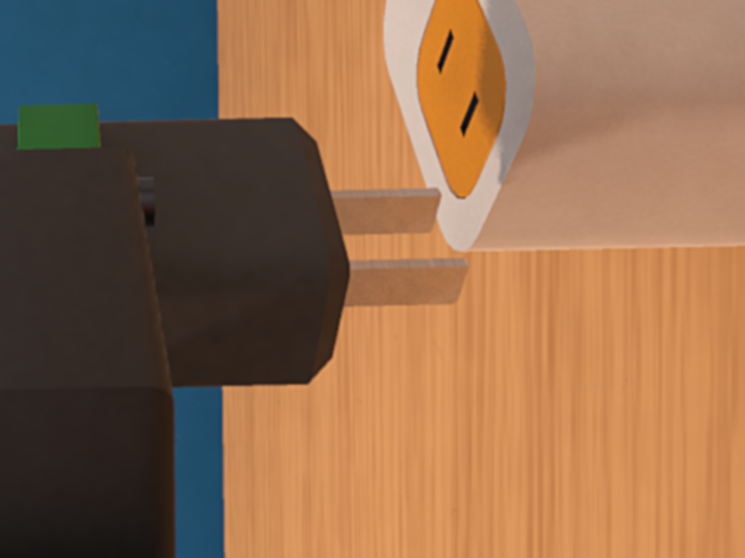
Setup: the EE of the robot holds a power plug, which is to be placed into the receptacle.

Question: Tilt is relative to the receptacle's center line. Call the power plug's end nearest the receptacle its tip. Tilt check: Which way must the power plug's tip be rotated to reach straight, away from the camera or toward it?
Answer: The tip must be rotated 3° away from the camera.

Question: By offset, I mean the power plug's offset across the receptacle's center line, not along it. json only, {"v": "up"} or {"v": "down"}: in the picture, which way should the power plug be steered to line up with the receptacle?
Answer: {"v": "up"}

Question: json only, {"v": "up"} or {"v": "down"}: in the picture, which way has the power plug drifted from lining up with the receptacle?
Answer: {"v": "down"}

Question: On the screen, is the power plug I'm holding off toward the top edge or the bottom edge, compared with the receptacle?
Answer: bottom

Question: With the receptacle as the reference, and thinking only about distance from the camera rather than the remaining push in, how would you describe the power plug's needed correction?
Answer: Further from the camera
